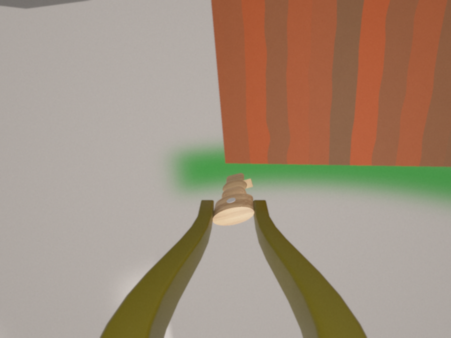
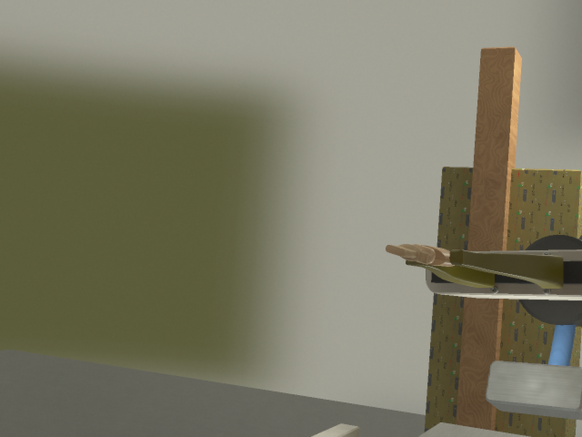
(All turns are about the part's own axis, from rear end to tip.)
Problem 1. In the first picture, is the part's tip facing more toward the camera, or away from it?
Away
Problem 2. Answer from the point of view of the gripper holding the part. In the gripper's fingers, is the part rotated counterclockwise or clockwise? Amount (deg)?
Counterclockwise, 15.9°
